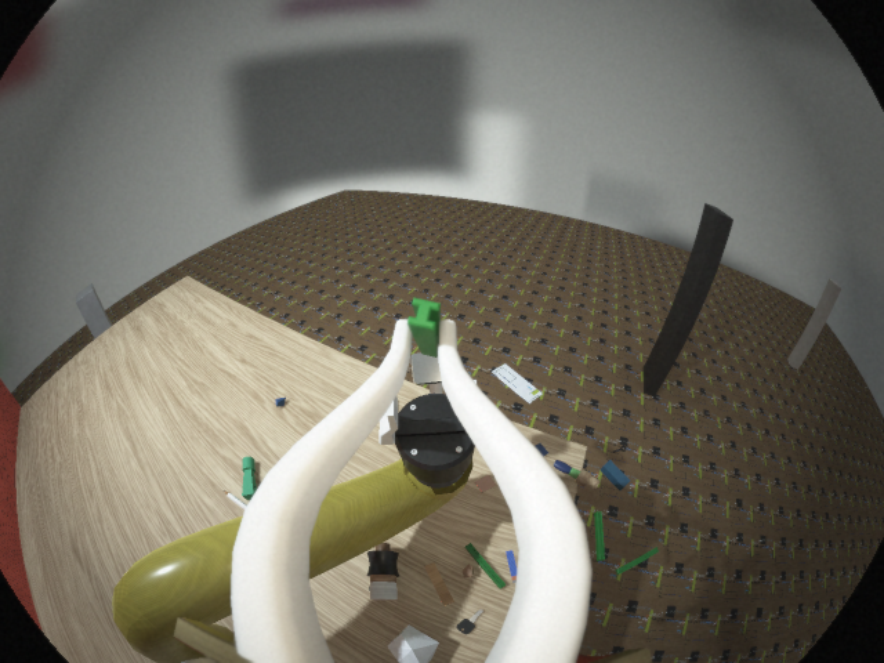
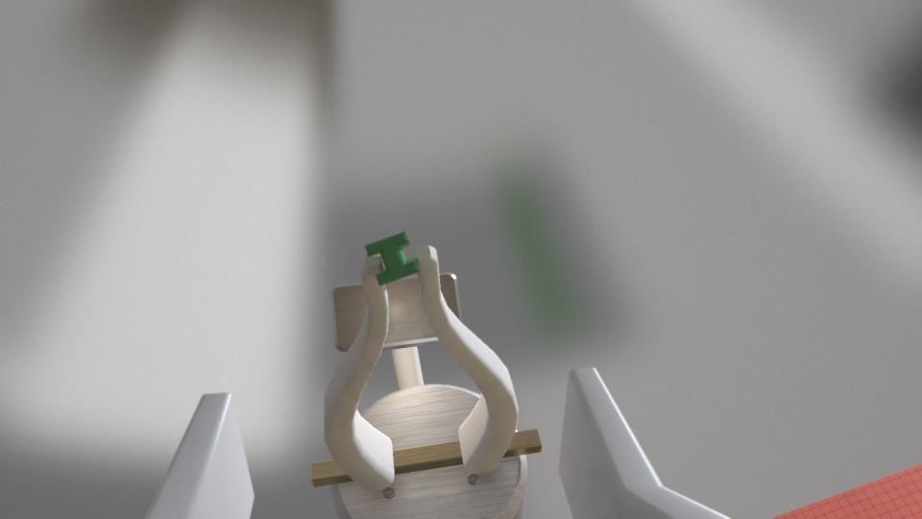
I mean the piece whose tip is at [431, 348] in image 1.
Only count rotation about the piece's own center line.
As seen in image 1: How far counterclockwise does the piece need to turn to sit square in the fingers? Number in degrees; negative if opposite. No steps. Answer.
13
